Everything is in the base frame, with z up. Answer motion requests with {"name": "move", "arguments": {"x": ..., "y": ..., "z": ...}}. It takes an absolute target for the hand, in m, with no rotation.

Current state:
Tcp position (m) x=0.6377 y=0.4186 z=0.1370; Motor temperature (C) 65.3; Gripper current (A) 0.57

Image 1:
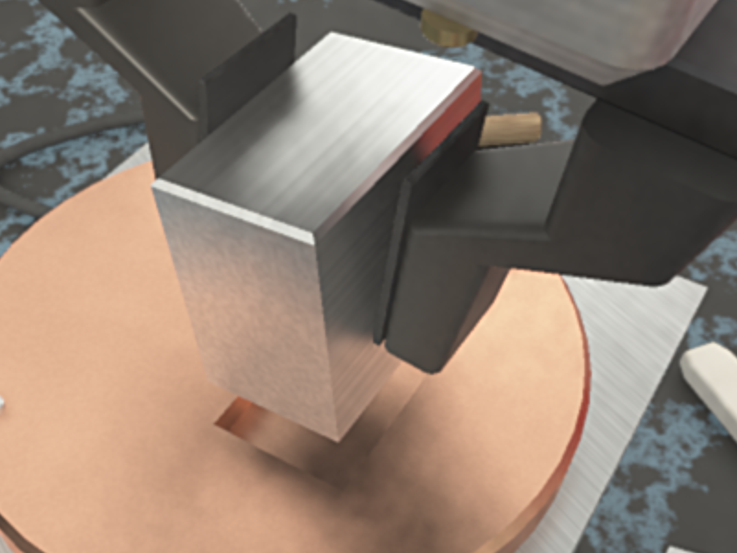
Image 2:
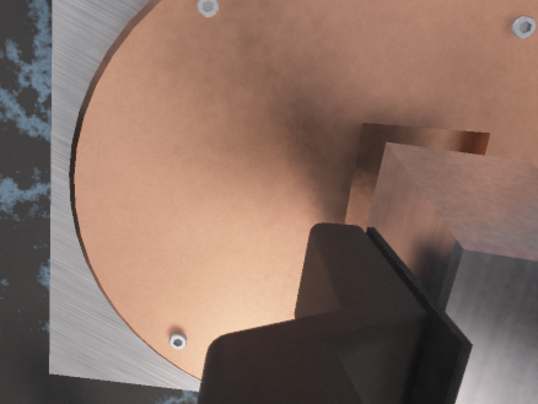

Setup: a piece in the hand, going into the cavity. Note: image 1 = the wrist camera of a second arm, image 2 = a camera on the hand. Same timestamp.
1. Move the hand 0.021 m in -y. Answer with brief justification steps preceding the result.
Now at x=0.6377 y=0.4186 z=0.1370
Move by x=0.0000 y=-0.0210 z=0.0000
x: 0.6377 + 0.0000 = 0.6377
y: 0.4186 - 0.0210 = 0.3976
z: 0.1370 + 0.0000 = 0.1370
Answer: {"name": "move", "arguments": {"x": 0.6377, "y": 0.3976, "z": 0.1370}}
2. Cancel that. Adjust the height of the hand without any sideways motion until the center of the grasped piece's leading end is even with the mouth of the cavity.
{"name": "move", "arguments": {"x": 0.6377, "y": 0.4186, "z": 0.1264}}
